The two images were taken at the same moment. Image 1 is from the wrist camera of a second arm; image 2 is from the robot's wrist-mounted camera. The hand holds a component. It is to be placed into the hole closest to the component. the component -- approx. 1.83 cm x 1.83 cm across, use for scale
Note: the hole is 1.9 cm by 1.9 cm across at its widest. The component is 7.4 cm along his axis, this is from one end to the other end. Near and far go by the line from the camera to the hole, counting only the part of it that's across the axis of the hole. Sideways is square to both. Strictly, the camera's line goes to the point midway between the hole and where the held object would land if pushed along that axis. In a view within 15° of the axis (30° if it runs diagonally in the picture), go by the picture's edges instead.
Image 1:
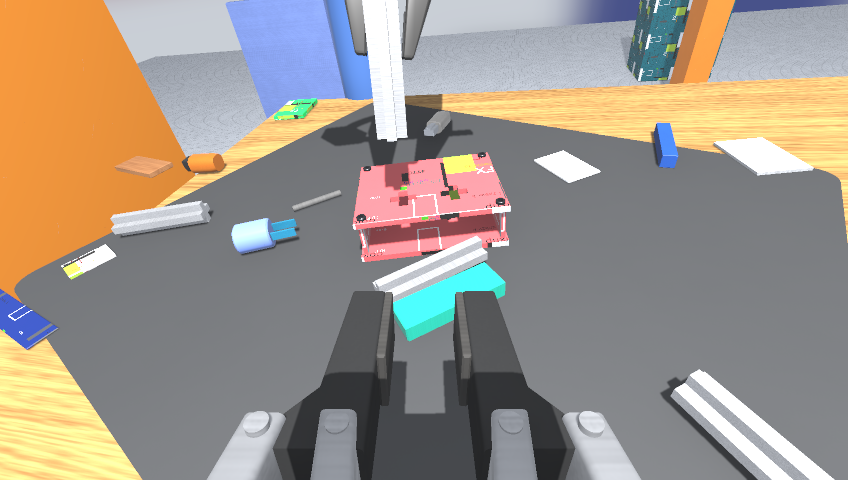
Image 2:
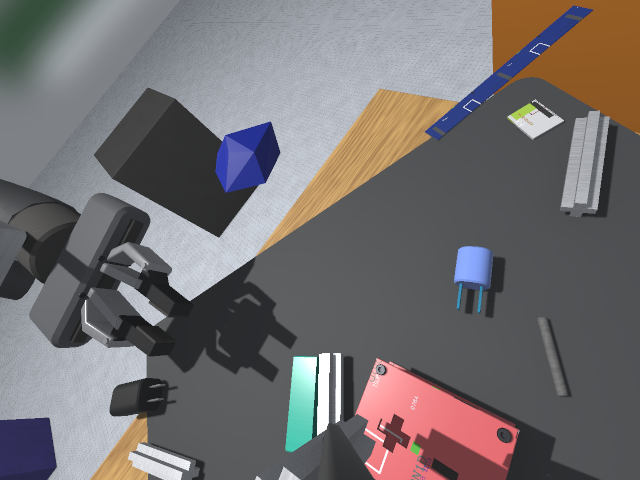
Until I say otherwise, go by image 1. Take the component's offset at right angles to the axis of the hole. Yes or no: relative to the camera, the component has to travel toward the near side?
No
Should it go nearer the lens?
No
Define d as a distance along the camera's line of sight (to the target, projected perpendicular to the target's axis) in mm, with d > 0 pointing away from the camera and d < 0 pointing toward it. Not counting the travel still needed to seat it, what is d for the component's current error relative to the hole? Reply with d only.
-5
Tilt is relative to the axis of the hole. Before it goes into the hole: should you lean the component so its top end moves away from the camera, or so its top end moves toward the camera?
toward
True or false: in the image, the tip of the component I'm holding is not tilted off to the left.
False
